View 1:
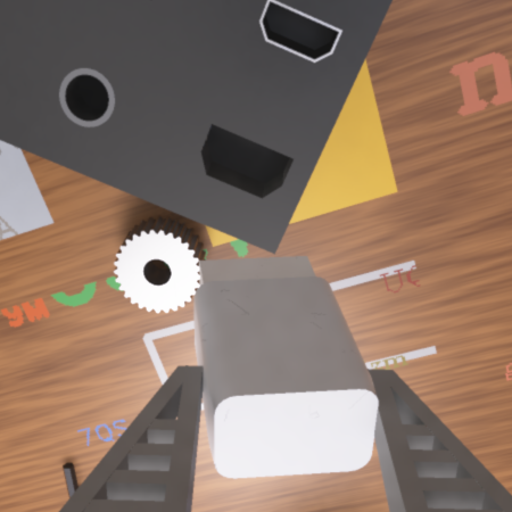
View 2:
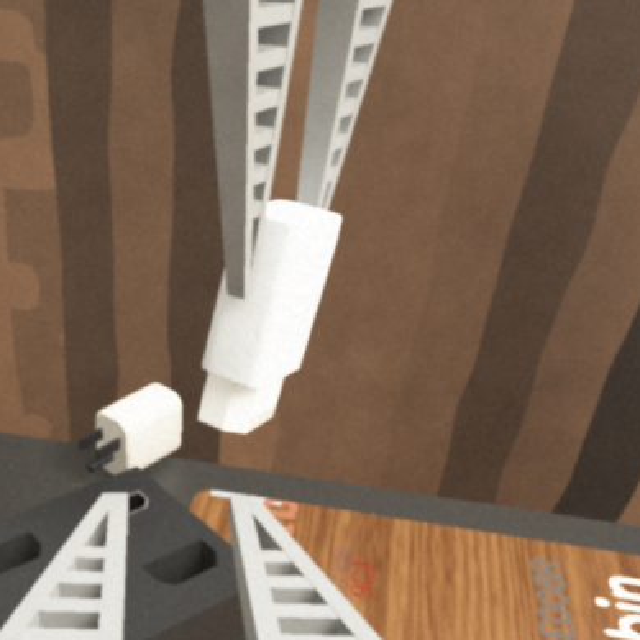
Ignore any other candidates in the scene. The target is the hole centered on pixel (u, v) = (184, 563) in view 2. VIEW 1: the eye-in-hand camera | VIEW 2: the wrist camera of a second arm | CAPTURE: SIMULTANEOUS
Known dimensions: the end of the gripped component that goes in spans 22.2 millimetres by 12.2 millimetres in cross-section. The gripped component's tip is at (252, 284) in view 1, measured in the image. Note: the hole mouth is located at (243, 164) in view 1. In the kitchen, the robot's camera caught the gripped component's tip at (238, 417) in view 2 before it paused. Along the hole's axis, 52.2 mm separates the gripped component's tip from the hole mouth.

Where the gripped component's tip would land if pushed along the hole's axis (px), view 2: (225, 565)
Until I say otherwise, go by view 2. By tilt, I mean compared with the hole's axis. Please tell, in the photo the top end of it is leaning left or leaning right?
right
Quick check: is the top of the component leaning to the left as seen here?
No.
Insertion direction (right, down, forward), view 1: [0.12, -0.51, 0.85]
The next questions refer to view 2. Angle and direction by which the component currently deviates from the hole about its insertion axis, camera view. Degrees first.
21° counterclockwise
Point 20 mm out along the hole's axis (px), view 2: (186, 511)
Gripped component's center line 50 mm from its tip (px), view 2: (290, 219)
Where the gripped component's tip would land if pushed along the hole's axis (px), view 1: (265, 205)
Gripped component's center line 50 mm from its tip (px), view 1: (293, 429)
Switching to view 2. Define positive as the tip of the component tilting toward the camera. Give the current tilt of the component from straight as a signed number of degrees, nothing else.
8
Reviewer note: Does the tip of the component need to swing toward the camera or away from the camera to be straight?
The tip needs to swing 8° away from the camera.
